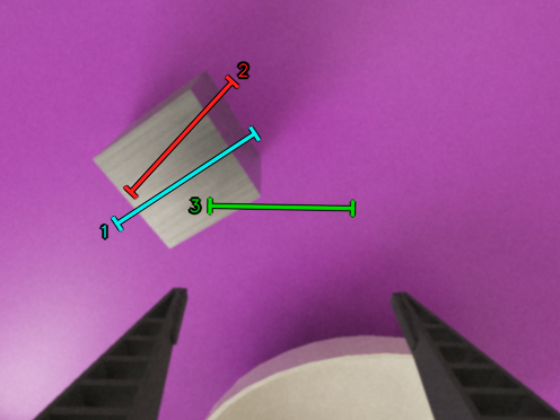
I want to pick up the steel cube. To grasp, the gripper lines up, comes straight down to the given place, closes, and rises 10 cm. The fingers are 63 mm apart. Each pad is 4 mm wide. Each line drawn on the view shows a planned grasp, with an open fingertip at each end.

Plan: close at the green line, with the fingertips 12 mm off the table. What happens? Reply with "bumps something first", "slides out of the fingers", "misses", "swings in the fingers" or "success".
bumps something first
